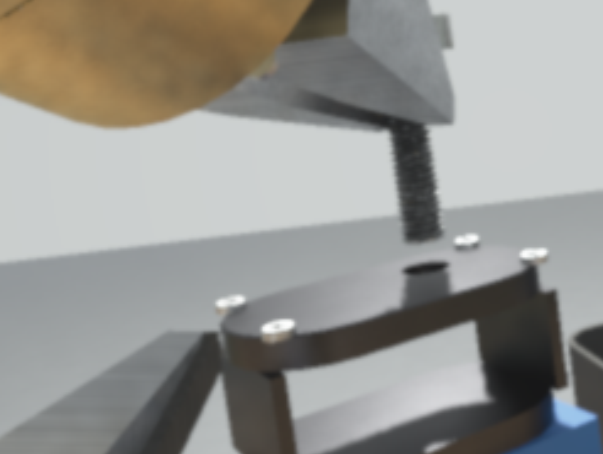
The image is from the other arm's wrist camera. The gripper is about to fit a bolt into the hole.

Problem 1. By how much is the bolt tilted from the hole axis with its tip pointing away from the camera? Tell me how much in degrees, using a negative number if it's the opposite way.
0

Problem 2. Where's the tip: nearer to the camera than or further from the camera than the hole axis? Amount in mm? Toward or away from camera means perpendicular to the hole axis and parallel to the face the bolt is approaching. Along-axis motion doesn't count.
Hard to tell from this view: somewhere between 2.0 mm nearer and 9.0 mm further. A closer look or another angle would help.
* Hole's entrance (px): [425, 267]
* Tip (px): [423, 239]
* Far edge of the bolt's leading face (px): [423, 234]
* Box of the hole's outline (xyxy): [401, 261, 450, 274]
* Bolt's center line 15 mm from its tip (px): [414, 172]
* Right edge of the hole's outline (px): [450, 264]
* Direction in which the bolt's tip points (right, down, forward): [0.12, 0.99, 0.09]
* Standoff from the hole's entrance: 6.4 mm
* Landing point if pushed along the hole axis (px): [427, 267]
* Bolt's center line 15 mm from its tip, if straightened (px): [414, 172]
